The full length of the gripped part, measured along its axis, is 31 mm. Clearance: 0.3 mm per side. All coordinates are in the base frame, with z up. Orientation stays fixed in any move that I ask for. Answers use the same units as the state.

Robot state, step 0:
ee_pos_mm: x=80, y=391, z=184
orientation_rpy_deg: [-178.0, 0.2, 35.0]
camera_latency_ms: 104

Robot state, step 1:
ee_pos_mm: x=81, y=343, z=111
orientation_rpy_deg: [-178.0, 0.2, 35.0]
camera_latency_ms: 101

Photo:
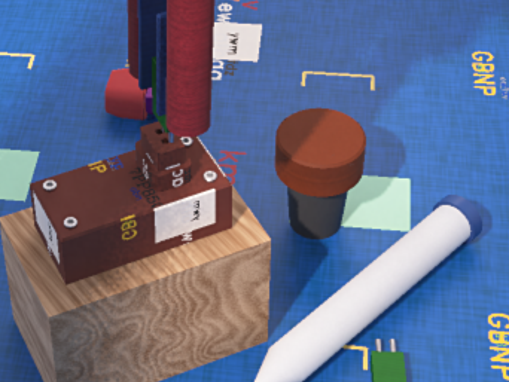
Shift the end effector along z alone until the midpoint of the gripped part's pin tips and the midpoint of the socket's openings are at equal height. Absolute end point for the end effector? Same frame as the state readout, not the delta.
x=81, y=343, z=109

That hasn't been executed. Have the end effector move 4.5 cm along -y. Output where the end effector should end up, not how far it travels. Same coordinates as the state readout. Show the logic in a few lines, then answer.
Now at x=81, y=343, z=111
Move by x=0, y=-45, z=0
x: 81 + 0 = 81
y: 343 - 45 = 298
z: 111 + 0 = 111
Answer: x=81, y=298, z=111
